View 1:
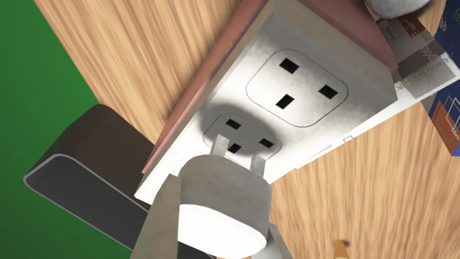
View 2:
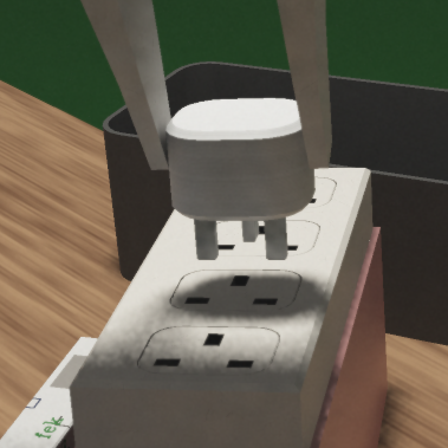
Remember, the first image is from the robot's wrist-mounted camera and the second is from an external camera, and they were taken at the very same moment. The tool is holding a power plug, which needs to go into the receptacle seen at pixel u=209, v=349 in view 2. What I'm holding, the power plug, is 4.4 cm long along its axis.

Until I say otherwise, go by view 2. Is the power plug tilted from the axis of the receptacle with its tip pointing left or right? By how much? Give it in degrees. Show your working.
Tip at (247, 247)
30 mm back along its center line: (241, 157)
If it were straight, that would be at (241, 157)
The difference has a component of 0.5 px left
At about 3.22 px/mm, that's 0.5 / 3.22 = 0.2 mm
Its back end leans asin(0.2 / 30) = 0° that way
Final answer: 0°
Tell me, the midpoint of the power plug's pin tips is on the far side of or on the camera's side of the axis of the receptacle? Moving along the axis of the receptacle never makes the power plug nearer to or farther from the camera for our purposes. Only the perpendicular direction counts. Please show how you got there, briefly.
View 2: tip at (247, 247), receptacle at (209, 349)
View 1: tip at (231, 157), receptacle at (294, 92)
Let g be the gap along the axis, d the offset away from view 2's camera, and s the offset to the right in view 2
s ≈ 13.8 mm
In view 2 it looks 31.7 mm out along the axis: 0.91 g + 0.41 d - 0.01 s = 31.7
In view 1 it looks 35.1 mm out along the axis: 0.62 g + 0.71 d - 0.32 s = 35.1
Solving: g = 16.3 mm, d = 41.4 mm
Final answer: Far side
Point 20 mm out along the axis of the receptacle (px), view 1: (292, 122)
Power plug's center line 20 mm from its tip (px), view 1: (223, 189)
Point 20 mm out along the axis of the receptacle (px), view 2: (204, 288)
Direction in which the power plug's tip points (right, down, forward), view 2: [0.09, 0.92, 0.37]
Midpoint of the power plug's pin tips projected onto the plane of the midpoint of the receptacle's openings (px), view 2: (250, 294)
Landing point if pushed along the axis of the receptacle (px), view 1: (237, 134)
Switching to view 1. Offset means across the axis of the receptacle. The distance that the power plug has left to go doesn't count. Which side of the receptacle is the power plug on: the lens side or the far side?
the far side
